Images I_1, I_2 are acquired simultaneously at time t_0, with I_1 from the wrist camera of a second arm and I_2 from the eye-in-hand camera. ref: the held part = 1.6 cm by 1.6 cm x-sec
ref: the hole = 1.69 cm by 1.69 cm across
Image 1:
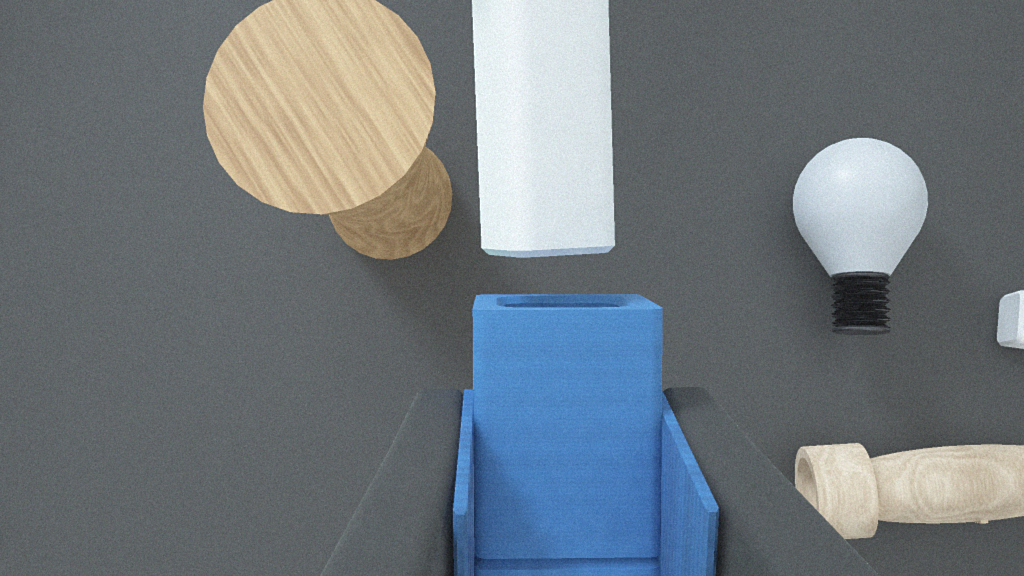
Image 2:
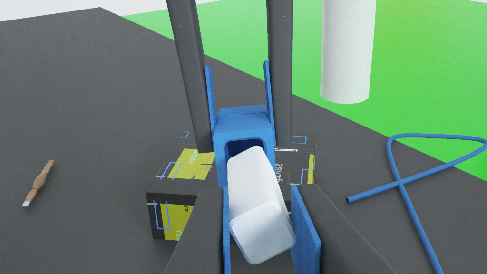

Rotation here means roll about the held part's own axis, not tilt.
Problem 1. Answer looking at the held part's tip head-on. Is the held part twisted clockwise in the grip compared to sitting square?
yes
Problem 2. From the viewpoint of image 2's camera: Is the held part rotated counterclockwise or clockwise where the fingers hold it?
counterclockwise
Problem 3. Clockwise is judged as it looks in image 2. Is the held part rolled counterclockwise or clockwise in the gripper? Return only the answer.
counterclockwise
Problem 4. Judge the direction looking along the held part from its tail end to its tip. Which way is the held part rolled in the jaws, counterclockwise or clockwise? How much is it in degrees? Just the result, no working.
27° counterclockwise
